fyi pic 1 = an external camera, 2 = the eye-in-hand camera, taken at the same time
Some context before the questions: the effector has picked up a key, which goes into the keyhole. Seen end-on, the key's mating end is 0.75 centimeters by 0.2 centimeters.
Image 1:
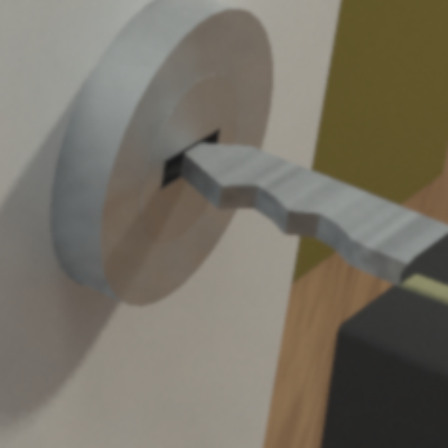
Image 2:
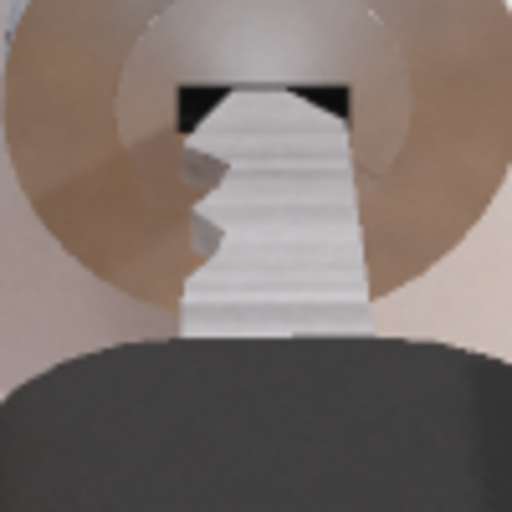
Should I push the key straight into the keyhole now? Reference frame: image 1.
Yes. It's lined up and straight, so guide it straight in.
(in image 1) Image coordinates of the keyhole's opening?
(190, 158)
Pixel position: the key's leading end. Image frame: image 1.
(190, 159)
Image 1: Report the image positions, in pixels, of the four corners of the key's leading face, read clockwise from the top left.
(184, 152), (200, 143), (196, 166), (180, 176)
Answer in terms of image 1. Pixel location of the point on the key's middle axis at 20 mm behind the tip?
(424, 255)
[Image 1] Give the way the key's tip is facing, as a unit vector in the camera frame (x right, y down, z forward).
[-0.82, -0.33, 0.47]
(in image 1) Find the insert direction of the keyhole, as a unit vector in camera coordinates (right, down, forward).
[-0.82, -0.33, 0.47]
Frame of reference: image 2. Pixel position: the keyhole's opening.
(263, 107)
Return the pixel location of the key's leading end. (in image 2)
(258, 108)
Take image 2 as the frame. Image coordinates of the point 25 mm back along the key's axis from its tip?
(284, 433)
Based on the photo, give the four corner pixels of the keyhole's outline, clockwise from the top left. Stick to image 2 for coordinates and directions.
(176, 84), (351, 83), (349, 130), (176, 132)
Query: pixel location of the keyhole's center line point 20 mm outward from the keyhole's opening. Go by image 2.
(285, 356)
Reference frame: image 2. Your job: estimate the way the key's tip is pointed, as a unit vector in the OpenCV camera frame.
[0.00, -0.55, 0.84]
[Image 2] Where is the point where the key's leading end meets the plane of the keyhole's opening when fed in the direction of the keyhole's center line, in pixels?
(258, 107)
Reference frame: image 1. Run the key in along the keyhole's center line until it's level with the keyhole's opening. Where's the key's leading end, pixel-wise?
(188, 159)
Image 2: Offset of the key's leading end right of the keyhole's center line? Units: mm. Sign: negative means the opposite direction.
-0.2
